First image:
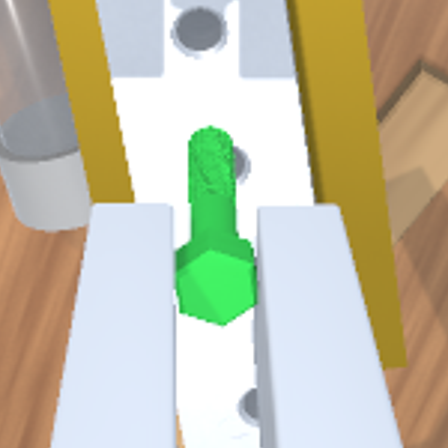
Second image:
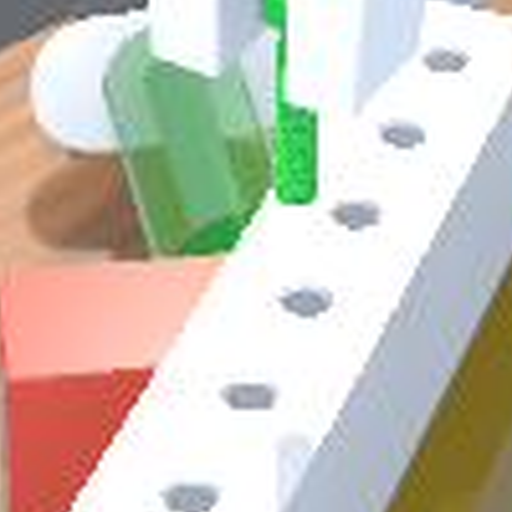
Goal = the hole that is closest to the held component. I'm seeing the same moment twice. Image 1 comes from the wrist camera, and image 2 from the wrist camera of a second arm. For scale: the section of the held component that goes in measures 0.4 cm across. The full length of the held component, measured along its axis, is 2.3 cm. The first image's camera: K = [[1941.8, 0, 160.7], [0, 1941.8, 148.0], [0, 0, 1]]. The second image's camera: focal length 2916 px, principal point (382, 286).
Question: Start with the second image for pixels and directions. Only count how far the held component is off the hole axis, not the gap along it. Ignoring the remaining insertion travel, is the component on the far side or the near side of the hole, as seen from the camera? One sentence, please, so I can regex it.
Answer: It is on the near side.

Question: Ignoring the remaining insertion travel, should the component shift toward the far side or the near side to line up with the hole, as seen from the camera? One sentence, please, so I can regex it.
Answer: It should shift toward the far side.

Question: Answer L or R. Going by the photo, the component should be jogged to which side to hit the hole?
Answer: R

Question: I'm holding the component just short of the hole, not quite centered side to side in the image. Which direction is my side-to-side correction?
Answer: Rightward.
